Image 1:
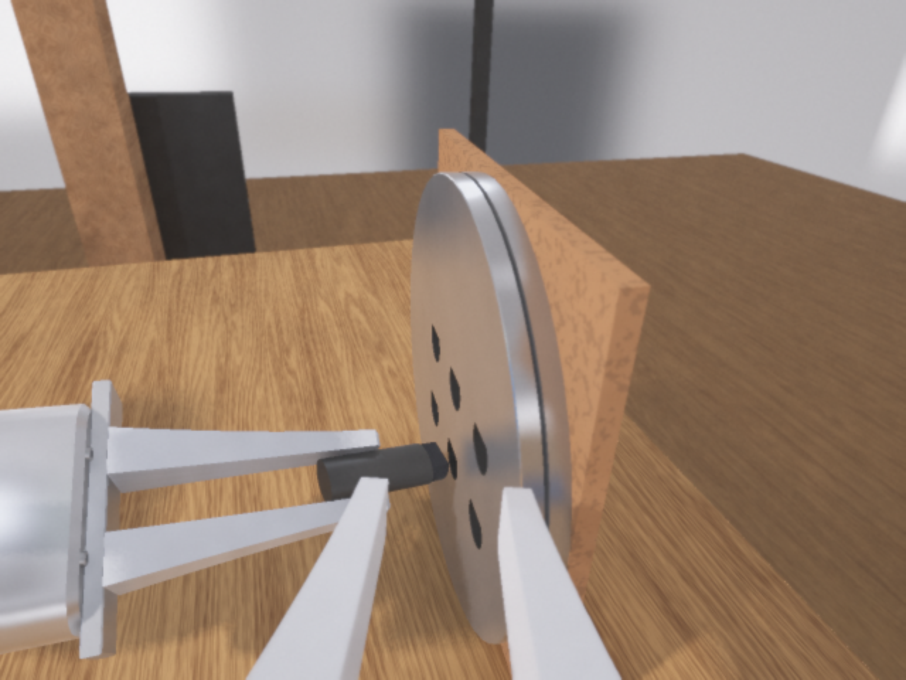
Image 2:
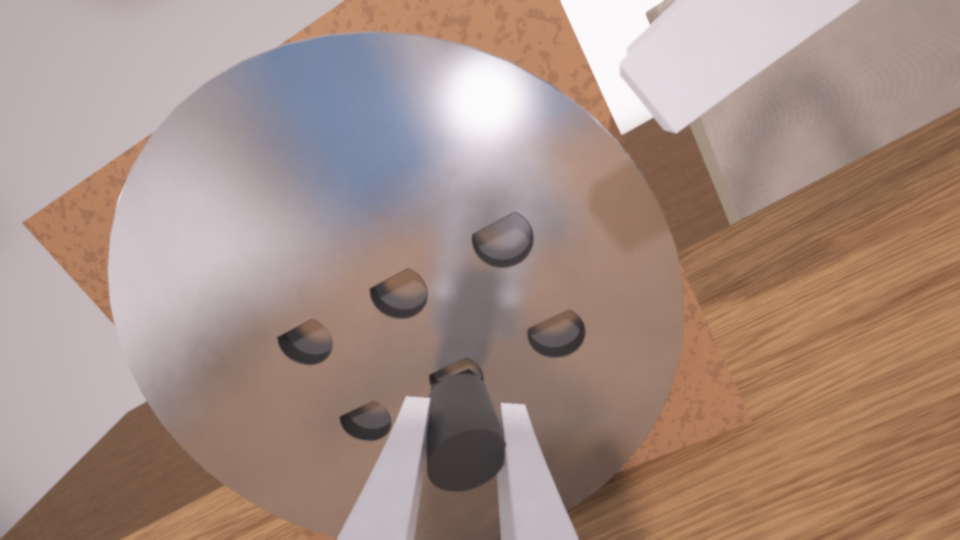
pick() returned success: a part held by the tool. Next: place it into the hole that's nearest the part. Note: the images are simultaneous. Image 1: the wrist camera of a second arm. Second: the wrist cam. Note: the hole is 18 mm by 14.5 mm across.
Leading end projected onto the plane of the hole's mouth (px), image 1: [452, 458]
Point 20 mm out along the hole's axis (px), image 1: [406, 464]
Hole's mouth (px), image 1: [452, 458]
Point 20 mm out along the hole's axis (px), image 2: [451, 416]

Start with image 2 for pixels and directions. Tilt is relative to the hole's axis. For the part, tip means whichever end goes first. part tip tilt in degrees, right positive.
-6

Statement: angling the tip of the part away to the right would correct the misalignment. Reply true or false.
true
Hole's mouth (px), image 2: [456, 379]

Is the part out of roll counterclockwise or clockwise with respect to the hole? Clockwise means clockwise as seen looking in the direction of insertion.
Clockwise

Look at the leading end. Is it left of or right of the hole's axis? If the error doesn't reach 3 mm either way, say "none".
none
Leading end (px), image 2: [455, 388]
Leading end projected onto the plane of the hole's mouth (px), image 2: [456, 379]
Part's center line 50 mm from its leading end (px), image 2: [467, 458]
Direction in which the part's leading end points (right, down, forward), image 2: [-0.09, -0.11, 0.99]
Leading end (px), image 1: [439, 460]

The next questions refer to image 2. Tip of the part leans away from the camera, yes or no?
Yes

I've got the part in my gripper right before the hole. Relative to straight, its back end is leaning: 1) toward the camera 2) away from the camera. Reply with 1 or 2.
1
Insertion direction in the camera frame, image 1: [0.97, -0.09, 0.21]
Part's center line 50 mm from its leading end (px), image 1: [326, 480]

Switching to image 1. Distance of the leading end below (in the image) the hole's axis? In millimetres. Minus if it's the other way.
0.1
